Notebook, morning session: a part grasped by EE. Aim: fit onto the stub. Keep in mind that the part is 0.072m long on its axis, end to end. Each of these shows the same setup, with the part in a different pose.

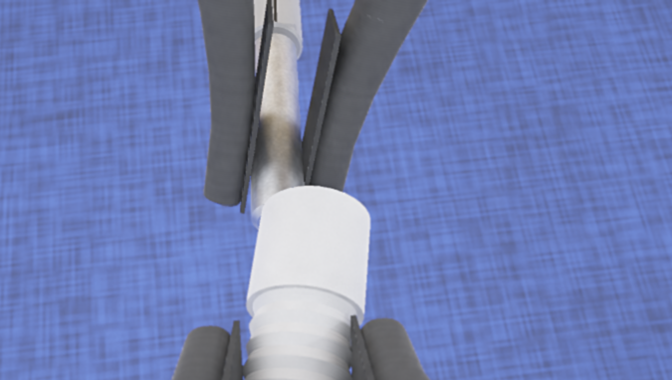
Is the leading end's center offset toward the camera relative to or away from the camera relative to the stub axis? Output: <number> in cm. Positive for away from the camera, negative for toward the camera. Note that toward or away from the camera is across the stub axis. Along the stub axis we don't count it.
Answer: -0.4
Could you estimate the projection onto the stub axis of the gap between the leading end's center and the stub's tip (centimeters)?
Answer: 0.2 cm

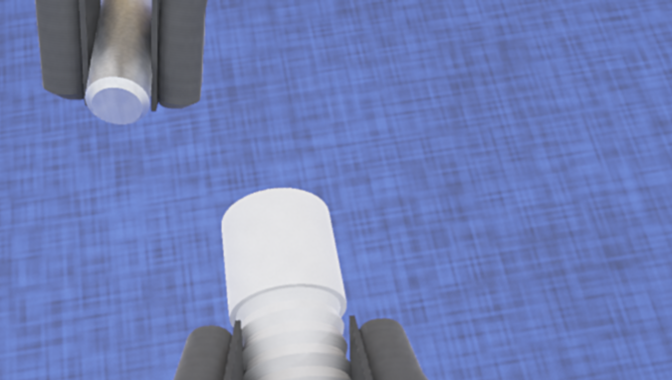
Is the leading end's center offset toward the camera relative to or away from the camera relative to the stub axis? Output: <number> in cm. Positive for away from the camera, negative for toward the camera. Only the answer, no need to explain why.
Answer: 1.8
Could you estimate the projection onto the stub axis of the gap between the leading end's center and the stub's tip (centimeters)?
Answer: 1.0 cm

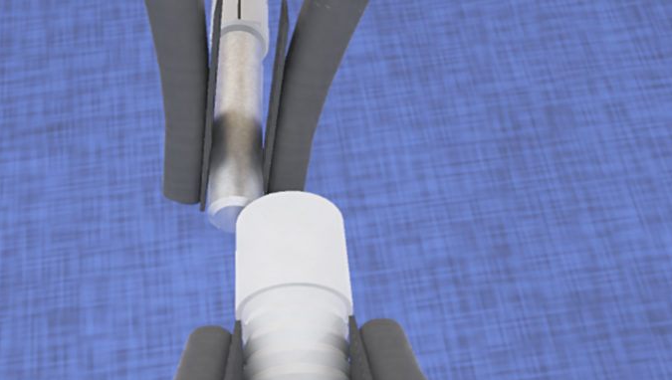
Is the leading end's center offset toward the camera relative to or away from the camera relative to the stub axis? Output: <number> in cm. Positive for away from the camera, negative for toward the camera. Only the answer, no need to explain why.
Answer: 0.1
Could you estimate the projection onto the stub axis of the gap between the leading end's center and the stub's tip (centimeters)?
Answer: 0.1 cm

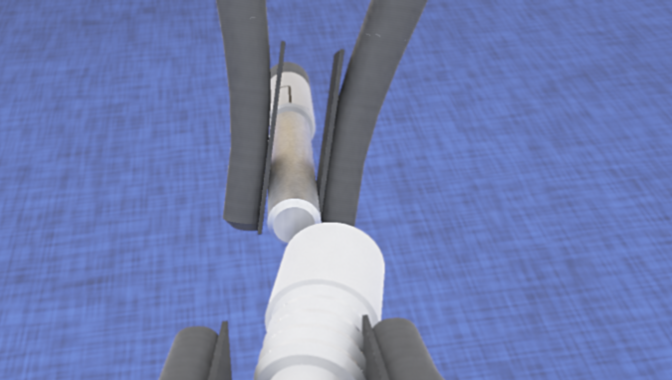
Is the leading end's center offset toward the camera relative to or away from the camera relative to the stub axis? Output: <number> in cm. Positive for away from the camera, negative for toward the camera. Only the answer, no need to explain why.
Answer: 0.8
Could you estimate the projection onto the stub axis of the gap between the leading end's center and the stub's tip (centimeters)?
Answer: 0.3 cm

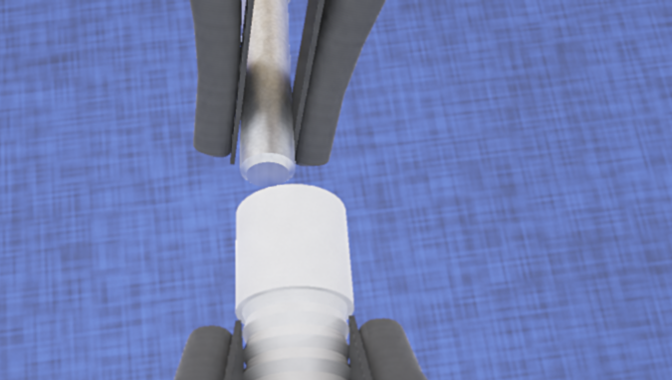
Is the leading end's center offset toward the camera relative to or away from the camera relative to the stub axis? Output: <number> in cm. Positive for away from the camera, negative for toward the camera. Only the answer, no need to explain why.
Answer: 0.0
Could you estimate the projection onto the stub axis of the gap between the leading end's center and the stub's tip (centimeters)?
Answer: 0.9 cm

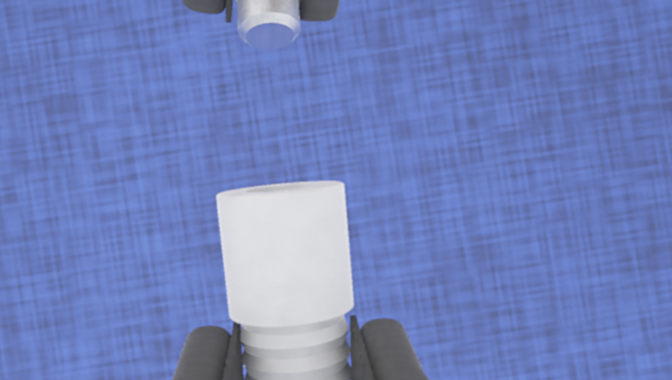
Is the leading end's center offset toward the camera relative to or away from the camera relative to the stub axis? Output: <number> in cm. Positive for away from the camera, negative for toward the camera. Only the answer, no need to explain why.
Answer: -0.1
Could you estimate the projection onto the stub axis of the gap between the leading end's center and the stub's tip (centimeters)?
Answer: 2.8 cm
